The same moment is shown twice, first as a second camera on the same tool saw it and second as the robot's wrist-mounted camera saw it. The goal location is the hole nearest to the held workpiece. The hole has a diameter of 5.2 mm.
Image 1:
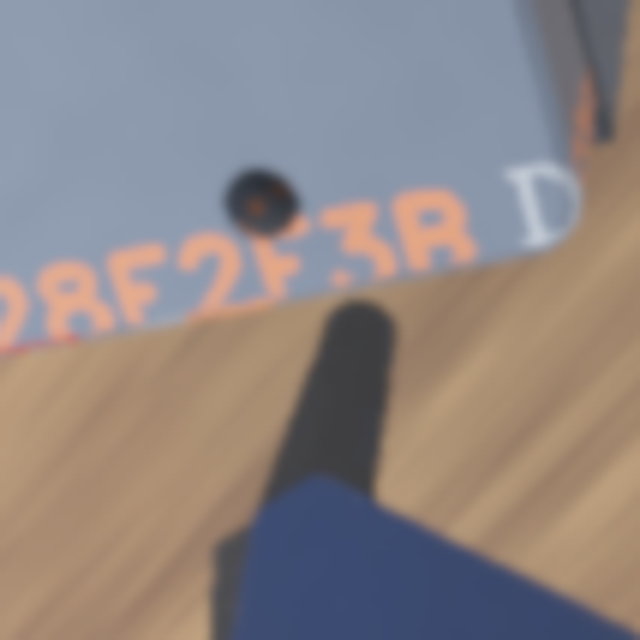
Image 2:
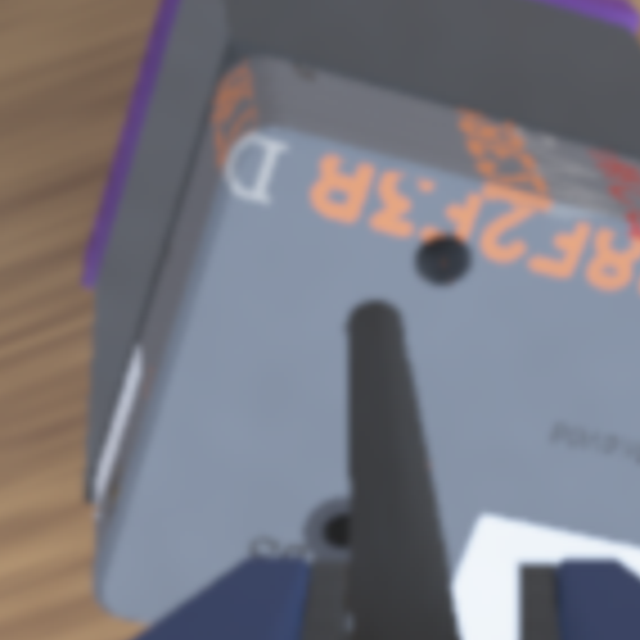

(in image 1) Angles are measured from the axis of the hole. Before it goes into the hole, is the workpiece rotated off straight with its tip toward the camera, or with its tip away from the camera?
It's rotated with its tip away from the camera.
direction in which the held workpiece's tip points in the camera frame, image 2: [-0.09, -0.43, 0.90]
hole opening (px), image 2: (443, 260)
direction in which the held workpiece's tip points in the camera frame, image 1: [0.13, -0.30, 0.94]
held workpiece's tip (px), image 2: (374, 324)
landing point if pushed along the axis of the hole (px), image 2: (348, 217)
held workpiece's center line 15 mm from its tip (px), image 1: (333, 442)
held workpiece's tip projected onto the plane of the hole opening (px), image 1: (402, 200)

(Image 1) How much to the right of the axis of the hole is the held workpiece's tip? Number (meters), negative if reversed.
+0.0088
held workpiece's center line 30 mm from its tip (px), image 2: (398, 554)
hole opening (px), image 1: (261, 204)
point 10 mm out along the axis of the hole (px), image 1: (234, 265)
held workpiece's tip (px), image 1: (360, 332)
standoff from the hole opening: 0.0203 m

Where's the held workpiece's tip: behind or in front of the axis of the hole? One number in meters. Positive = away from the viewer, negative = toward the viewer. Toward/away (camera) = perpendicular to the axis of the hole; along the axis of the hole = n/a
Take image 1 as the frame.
-0.0041

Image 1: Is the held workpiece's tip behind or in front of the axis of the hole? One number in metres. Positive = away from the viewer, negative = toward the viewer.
-0.0041
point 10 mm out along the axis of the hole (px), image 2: (460, 311)
